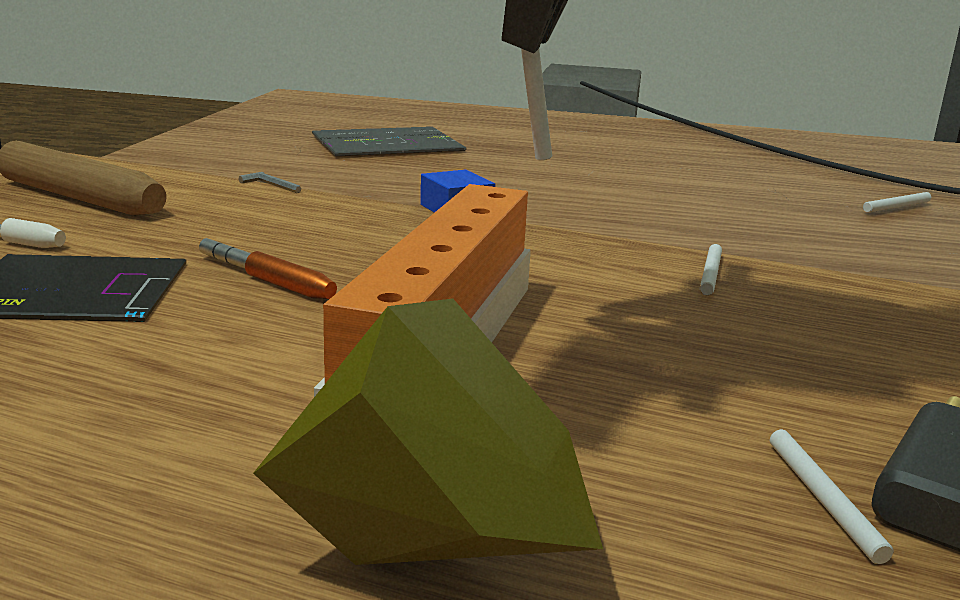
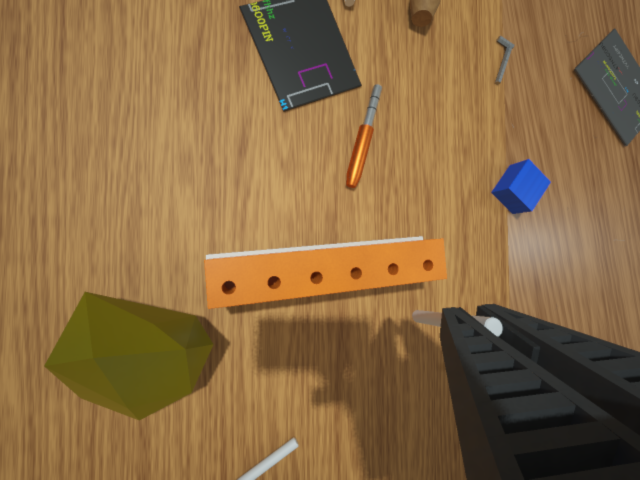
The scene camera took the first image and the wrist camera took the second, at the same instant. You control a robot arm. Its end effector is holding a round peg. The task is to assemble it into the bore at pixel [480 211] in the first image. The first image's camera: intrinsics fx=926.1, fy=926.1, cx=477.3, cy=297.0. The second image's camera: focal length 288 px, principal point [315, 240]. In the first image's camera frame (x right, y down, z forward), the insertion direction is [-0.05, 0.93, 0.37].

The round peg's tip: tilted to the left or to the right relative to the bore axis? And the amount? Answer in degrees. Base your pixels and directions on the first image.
11 deg right
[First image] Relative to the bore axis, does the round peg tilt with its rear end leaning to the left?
yes
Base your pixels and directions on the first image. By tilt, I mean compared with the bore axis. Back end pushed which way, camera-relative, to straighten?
Away from the camera.
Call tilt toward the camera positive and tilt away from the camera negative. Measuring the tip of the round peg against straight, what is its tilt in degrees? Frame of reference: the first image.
-4°
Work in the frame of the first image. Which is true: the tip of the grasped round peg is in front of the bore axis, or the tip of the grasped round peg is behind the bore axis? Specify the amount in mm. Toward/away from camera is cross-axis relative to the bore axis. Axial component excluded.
5.2 mm in front
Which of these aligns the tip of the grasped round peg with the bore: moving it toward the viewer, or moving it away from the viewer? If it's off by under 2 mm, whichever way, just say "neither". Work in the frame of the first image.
away
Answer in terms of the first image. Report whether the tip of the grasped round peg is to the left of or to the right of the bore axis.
right
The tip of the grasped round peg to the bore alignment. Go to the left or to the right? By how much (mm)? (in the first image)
19.4 mm left
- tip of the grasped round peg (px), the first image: [544, 158]
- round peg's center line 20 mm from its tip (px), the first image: [536, 96]
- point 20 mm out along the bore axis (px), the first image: [483, 151]
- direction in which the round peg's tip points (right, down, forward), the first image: [0.15, 0.89, 0.43]
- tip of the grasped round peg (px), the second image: [417, 316]
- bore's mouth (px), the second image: [393, 269]
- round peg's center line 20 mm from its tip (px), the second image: [440, 319]
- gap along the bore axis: 20.1 mm
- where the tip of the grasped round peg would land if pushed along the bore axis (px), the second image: [395, 307]
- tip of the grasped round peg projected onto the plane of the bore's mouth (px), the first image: [539, 219]
